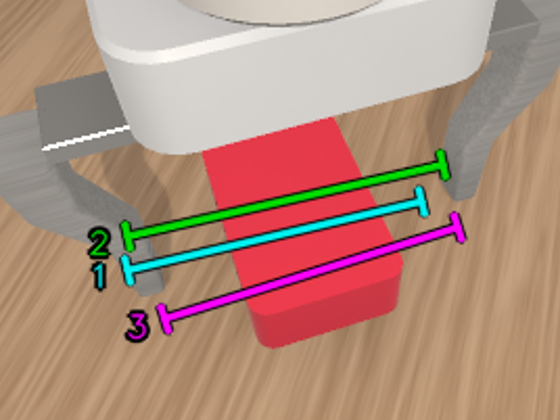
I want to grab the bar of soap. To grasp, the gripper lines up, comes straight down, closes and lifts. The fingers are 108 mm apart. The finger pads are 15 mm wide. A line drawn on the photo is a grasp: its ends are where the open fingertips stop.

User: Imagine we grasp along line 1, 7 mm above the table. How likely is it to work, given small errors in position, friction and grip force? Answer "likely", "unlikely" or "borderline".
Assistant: likely
